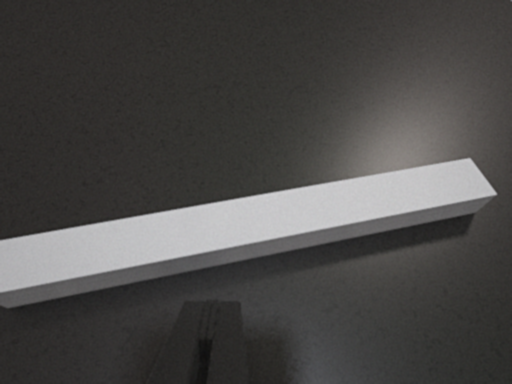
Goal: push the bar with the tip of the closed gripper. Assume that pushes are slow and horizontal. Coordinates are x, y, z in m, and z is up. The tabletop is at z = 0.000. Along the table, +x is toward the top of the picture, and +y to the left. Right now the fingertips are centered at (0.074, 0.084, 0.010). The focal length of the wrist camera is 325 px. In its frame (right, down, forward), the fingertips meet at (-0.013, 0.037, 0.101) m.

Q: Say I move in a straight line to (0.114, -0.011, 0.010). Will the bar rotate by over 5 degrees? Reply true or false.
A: false

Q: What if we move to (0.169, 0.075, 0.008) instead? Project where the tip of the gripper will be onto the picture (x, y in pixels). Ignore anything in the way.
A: (245, 106)
